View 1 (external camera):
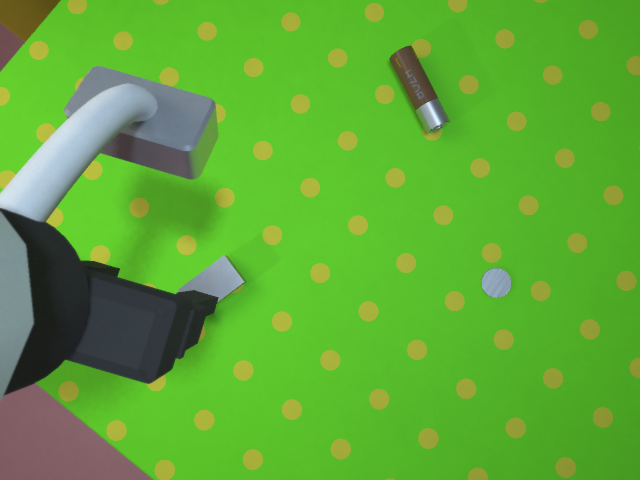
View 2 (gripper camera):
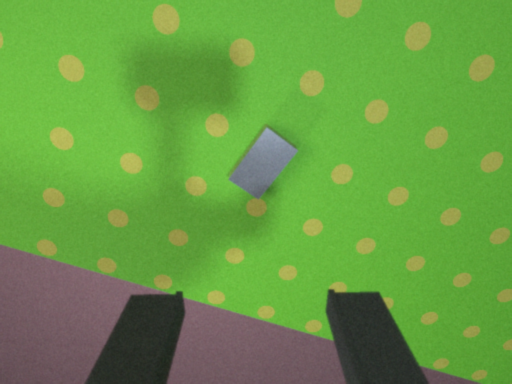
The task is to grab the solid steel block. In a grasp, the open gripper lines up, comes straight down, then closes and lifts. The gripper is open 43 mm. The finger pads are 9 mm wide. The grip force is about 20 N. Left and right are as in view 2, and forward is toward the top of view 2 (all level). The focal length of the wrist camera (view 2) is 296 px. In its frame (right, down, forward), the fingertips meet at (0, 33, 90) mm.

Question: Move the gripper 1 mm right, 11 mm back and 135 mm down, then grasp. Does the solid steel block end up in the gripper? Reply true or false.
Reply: true
